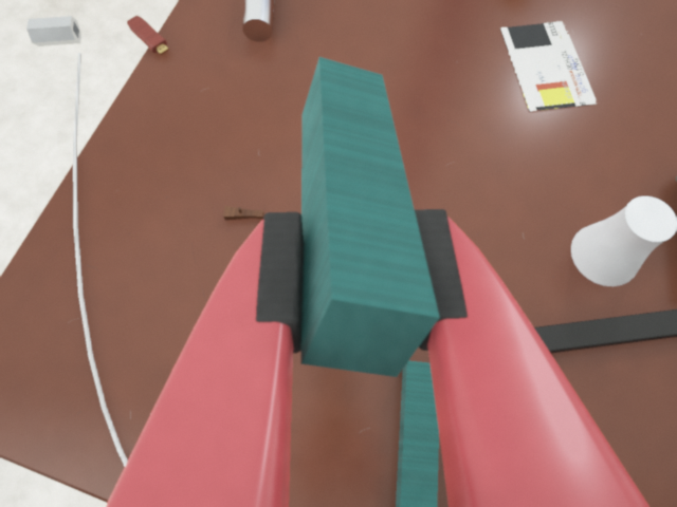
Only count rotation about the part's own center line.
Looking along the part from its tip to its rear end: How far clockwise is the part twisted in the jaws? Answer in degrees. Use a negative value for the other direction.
-18.0

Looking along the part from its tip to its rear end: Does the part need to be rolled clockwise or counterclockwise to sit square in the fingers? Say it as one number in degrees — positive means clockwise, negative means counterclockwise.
18.0
